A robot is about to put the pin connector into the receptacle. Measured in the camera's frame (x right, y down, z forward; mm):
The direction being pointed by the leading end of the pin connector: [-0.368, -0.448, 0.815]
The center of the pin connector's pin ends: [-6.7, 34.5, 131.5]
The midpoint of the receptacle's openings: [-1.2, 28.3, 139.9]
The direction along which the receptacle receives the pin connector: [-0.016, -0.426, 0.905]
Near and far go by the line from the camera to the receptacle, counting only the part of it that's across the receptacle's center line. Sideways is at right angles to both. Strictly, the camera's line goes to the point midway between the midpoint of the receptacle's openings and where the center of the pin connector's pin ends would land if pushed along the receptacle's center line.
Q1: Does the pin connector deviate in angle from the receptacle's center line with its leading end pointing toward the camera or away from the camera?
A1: Toward

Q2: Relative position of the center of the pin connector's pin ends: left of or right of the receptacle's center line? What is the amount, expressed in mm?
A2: 5.6 mm left

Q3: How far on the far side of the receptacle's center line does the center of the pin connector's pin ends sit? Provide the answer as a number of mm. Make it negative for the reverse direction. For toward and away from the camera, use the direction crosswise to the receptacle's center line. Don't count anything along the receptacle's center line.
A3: +2.2

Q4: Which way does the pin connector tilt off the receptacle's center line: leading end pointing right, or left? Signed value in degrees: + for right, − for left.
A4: -21
